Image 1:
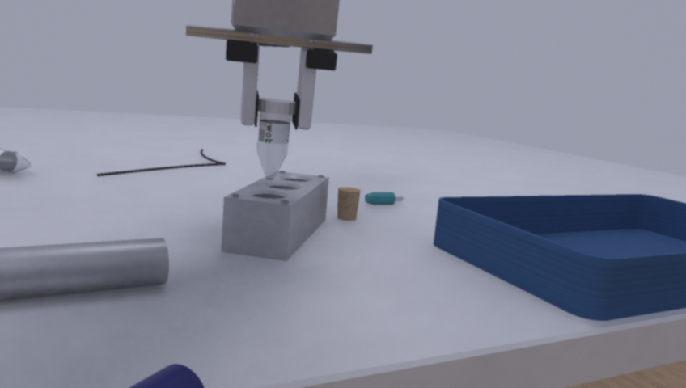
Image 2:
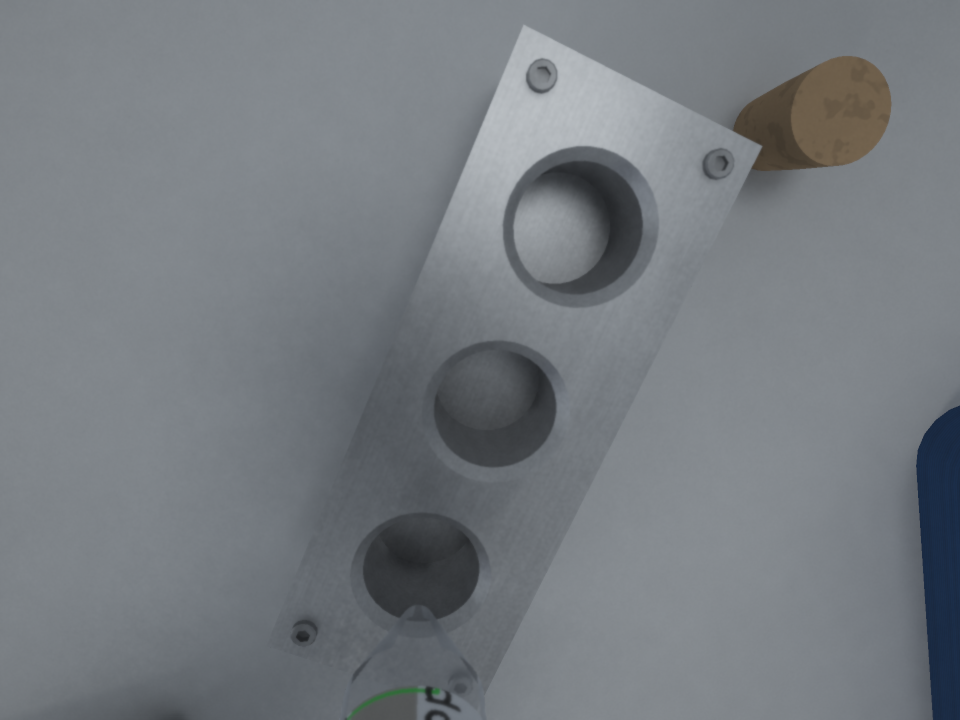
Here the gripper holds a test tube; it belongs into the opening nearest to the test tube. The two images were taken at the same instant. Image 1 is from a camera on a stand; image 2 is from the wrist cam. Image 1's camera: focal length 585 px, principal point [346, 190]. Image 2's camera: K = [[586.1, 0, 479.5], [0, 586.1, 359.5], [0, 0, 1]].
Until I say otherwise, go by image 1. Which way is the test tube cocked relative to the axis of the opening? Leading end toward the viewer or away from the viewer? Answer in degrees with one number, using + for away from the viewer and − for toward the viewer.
1.9

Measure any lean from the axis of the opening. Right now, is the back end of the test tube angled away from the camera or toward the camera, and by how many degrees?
Toward the camera, 1.9 degrees

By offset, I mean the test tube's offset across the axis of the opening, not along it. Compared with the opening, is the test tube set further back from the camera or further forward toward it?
Further forward

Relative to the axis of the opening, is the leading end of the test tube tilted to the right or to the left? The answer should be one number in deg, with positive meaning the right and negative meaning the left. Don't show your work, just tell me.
-1.3

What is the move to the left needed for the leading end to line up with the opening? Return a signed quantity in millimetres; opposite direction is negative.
0.0
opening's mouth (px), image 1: [268, 194]
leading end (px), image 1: [269, 179]
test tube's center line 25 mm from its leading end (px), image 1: [273, 140]
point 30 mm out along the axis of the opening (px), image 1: [271, 148]
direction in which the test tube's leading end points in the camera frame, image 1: [-0.11, 0.97, 0.22]
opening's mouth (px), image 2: [421, 576]
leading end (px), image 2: [417, 617]
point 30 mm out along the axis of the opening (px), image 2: [411, 707]
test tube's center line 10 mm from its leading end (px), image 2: [415, 662]
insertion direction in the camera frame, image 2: [-0.06, -0.22, 0.97]
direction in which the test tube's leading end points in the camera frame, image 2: [-0.07, -0.25, 0.96]
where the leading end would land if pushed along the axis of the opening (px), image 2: [420, 581]
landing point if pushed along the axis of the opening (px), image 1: [268, 194]
